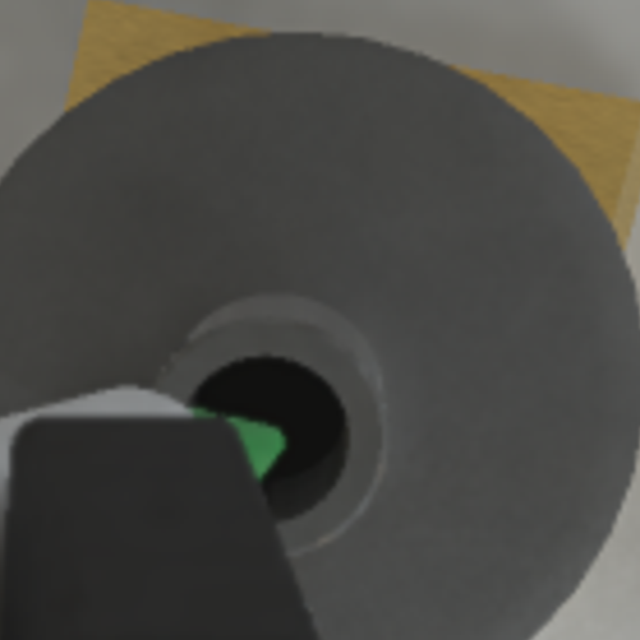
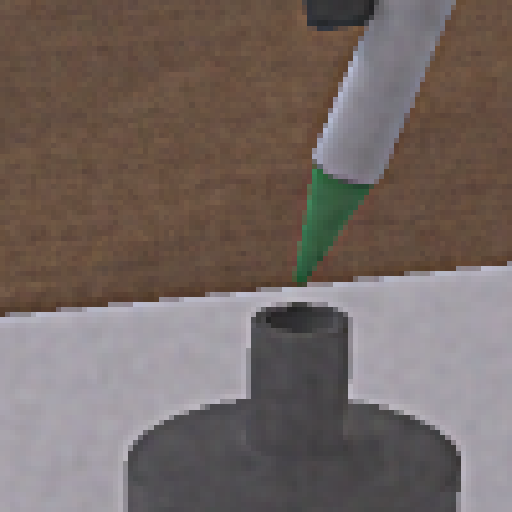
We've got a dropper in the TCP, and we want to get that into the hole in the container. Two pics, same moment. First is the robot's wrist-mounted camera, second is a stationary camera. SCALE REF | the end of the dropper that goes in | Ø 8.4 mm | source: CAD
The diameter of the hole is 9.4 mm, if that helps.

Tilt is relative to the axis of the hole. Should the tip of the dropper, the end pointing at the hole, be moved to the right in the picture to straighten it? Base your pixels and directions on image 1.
No
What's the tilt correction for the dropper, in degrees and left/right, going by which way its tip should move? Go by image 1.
18° left
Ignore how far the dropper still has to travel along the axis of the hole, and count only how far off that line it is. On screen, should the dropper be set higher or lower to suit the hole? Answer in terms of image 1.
lower
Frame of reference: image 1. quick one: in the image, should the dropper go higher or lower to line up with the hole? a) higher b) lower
b
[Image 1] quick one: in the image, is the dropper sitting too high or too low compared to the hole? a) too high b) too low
a
